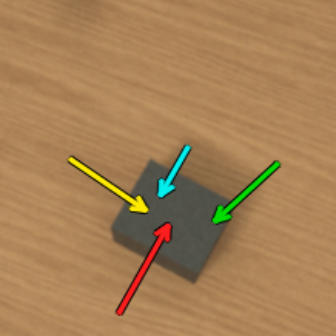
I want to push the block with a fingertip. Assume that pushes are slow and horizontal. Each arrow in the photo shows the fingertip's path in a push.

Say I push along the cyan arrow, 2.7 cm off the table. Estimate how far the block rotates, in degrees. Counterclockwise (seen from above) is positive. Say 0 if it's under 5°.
18

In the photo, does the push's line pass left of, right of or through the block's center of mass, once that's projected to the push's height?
Left of it

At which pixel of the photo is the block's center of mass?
[172, 222]

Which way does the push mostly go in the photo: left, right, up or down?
down

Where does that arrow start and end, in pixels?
From [187, 147] to [160, 194]
